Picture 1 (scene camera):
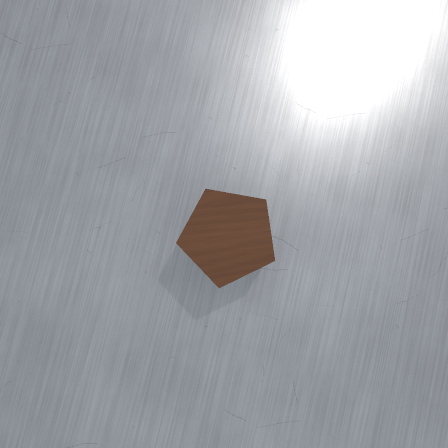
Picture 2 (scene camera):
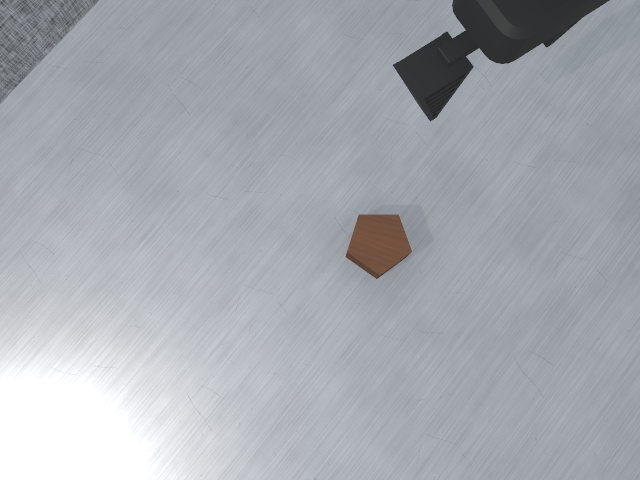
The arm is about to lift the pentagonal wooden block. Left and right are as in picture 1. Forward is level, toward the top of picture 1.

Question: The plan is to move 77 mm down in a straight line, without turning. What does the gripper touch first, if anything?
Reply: Nothing
